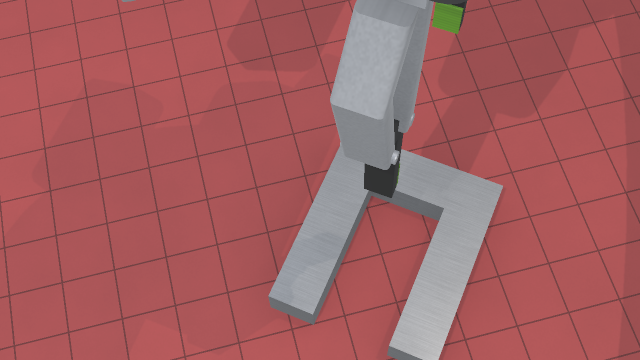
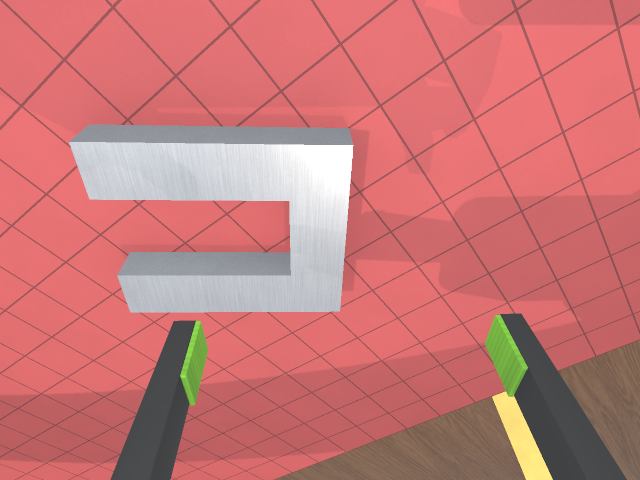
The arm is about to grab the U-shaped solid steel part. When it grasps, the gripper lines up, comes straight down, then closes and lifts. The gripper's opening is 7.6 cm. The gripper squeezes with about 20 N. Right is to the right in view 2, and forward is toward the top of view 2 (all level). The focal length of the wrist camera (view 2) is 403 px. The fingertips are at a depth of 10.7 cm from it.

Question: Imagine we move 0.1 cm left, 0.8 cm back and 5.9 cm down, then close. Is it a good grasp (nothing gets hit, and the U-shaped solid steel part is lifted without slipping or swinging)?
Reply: Yes

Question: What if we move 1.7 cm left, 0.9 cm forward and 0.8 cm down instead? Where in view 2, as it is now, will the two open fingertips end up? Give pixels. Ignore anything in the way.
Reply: (141, 290) and (423, 285)

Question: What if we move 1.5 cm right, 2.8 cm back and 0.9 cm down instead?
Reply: (271, 370) and (503, 364)
